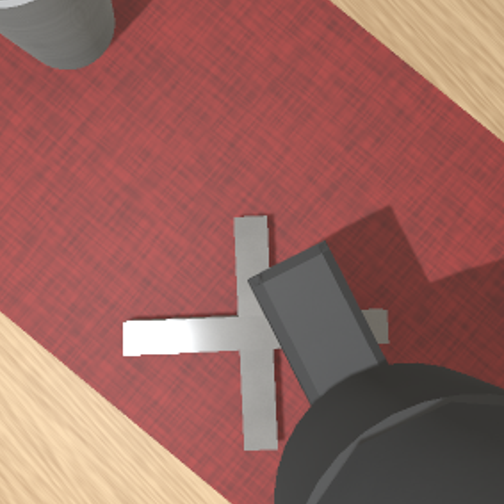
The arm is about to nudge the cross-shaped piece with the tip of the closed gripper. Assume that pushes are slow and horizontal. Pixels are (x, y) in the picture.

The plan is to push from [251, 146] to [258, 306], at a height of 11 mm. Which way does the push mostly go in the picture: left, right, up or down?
down

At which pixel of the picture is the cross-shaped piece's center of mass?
[255, 331]

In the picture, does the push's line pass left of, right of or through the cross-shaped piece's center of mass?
Through it

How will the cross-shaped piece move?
It slides along with almost no turn.
